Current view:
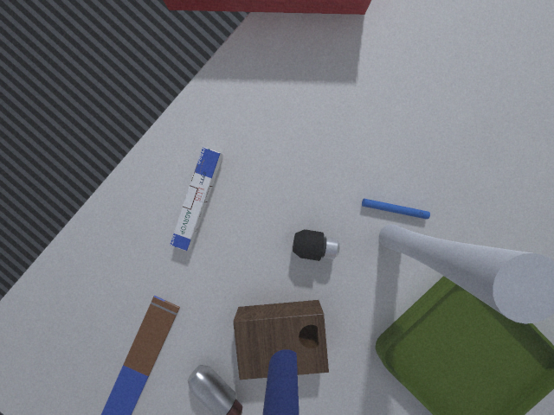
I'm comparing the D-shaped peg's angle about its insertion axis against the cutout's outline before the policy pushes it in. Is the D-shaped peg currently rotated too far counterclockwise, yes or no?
No.
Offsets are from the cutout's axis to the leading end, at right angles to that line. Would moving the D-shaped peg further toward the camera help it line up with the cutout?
No
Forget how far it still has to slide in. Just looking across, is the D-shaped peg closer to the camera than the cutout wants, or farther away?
closer
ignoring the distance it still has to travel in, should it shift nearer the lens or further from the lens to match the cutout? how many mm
further from the lens, 23.9 mm
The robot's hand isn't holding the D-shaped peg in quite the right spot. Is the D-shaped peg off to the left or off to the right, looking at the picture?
It's off to the left.
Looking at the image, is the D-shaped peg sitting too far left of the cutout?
Yes
